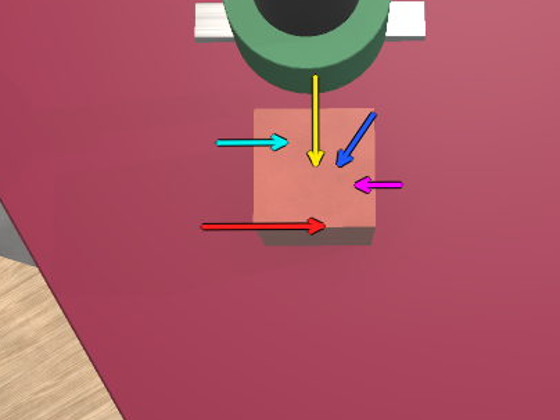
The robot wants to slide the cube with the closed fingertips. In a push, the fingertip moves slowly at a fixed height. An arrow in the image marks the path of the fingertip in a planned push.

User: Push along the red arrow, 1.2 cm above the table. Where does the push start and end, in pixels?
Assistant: From (203, 226) to (321, 226)

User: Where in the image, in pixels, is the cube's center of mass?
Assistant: (316, 181)

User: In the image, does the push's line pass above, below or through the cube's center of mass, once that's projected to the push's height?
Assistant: Below it

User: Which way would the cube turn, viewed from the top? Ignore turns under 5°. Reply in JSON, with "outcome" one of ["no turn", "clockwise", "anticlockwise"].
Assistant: {"outcome": "anticlockwise"}
